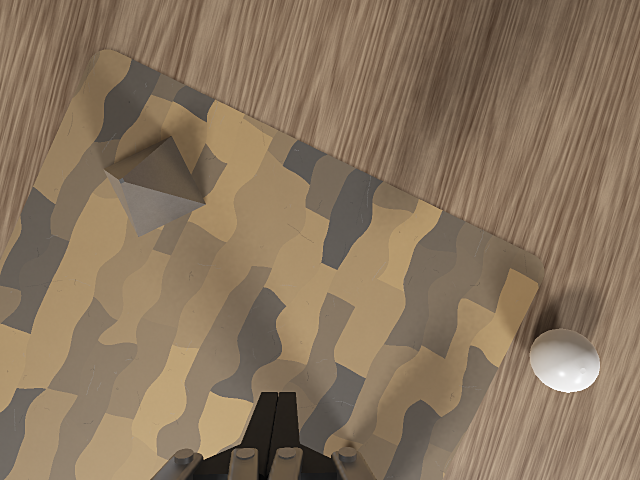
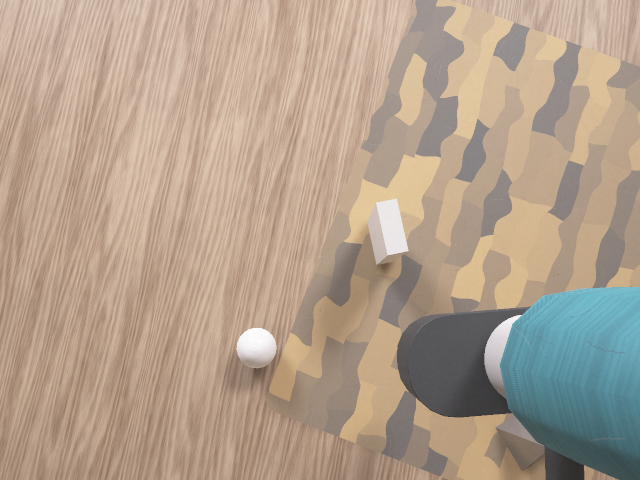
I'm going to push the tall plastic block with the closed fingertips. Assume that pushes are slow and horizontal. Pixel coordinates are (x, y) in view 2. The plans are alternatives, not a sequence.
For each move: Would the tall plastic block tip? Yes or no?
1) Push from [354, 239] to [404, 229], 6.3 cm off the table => Yes
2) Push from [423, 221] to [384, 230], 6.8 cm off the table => Yes
